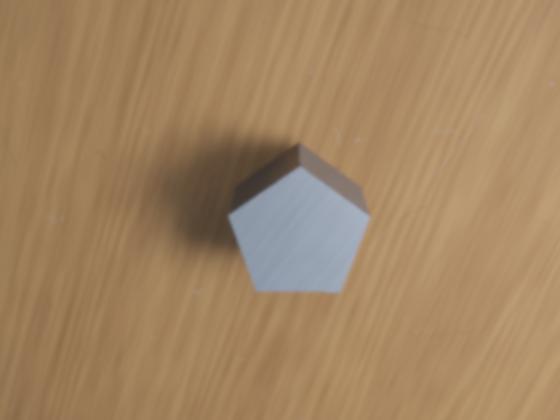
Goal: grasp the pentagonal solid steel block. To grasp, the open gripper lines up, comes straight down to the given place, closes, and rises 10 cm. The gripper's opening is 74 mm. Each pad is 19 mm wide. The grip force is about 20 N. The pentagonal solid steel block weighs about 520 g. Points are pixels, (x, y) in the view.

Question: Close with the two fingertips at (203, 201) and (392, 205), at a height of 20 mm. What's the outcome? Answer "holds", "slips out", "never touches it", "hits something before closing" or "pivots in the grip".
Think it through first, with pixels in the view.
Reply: Way in: clear.
The fingers overlap it by 16 mm from their tips.
Width at the pads: 52 mm
Once gripped, the pads press on it head-on.
Weight: about 520 g
Center of mass: (298, 220), 8 mm horizontally from the middle of where it's gripped
The pads can hold that.
Answer: holds
